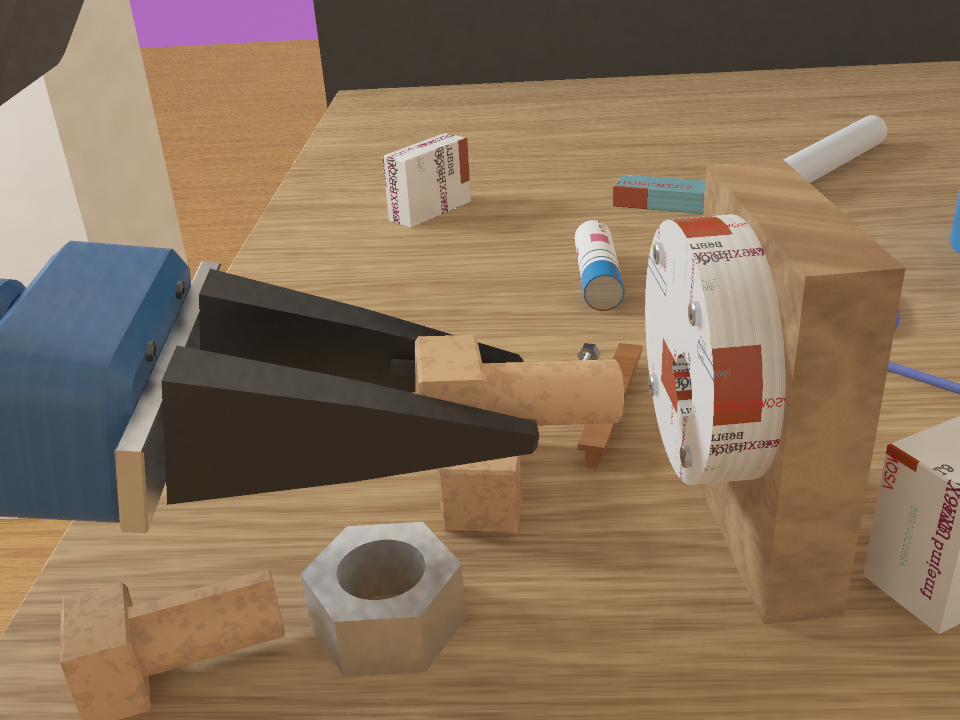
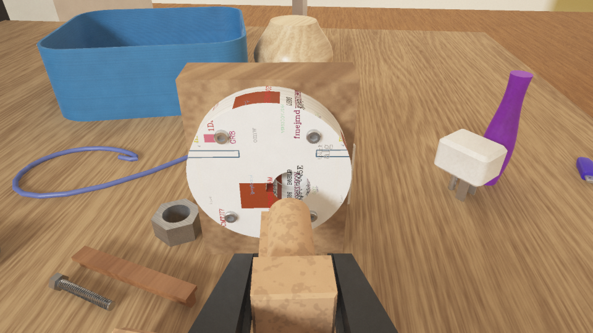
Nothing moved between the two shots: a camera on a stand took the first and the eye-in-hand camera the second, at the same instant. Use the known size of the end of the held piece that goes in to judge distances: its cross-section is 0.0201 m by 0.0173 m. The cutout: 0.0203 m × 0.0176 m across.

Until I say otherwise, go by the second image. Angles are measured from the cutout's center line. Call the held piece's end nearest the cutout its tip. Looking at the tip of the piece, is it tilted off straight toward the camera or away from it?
Away
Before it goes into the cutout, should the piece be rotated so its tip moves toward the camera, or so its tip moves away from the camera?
It should be rotated so its tip moves toward the camera.
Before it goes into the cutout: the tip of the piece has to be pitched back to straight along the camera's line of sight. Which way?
Toward the lens
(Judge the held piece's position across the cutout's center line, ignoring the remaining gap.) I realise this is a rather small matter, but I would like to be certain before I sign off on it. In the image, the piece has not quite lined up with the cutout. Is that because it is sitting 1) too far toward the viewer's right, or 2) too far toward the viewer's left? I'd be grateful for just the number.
2
